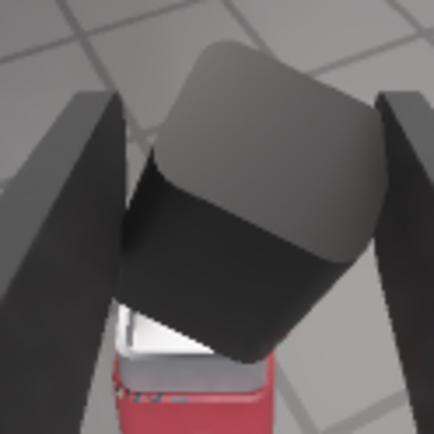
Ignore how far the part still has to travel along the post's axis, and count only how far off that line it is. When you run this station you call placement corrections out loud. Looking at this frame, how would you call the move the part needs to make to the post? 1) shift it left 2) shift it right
1

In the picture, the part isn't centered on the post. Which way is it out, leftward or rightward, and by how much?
Rightward, 2.0 mm

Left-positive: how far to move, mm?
2.0 mm

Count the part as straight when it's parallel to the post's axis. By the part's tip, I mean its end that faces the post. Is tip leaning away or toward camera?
away

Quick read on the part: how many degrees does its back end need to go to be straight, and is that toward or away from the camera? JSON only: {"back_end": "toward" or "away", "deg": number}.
{"back_end": "away", "deg": 16}

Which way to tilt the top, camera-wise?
Away from the camera.

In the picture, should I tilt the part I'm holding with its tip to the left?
No

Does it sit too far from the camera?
No.

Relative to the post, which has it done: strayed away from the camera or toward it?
toward

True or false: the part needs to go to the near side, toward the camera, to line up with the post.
False

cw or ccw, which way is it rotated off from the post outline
cw

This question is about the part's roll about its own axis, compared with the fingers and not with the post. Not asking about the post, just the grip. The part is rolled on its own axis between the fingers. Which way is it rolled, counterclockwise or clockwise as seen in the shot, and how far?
Clockwise, 21°

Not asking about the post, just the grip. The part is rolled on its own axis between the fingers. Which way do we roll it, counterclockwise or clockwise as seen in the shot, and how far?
Counterclockwise, 21°
